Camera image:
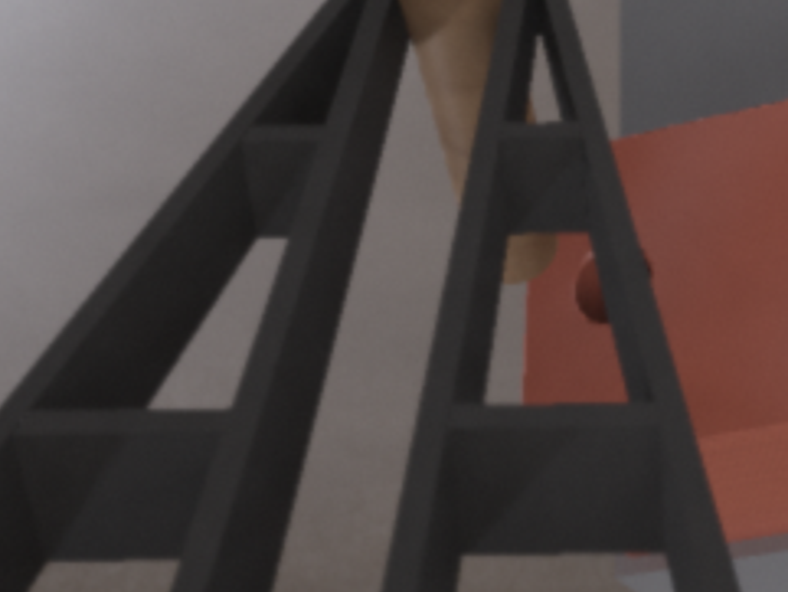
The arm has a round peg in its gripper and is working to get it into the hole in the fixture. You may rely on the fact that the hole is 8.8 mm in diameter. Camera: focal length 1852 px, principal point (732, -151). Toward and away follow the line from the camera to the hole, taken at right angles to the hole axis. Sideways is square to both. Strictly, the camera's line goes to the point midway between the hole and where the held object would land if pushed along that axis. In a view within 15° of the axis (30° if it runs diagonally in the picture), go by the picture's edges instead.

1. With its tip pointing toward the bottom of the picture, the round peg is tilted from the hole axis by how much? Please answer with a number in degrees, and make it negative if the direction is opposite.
14

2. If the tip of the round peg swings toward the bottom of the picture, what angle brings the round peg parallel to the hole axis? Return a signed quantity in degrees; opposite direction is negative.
-14

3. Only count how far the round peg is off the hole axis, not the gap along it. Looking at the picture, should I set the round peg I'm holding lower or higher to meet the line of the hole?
higher

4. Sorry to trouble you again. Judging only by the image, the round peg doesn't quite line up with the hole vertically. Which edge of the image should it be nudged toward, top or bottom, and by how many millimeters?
Top, 4 mm

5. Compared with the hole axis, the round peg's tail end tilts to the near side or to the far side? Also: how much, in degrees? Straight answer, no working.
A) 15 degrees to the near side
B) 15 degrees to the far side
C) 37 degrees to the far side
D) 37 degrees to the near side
A

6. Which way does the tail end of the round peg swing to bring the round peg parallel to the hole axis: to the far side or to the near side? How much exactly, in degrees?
Far side, 15 degrees
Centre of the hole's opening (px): (611, 282)
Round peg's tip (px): (514, 243)
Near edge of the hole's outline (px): (636, 306)
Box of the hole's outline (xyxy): [573, 243, 649, 322]
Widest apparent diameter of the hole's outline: 85 px
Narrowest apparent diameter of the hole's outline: 69 px
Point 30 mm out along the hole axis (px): (479, 151)
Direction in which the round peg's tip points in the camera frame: [0.01, 0.61, 0.80]
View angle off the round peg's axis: 26 degrees
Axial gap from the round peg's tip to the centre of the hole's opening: 19 mm
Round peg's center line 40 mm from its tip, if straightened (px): (290, 33)
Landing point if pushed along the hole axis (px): (598, 321)
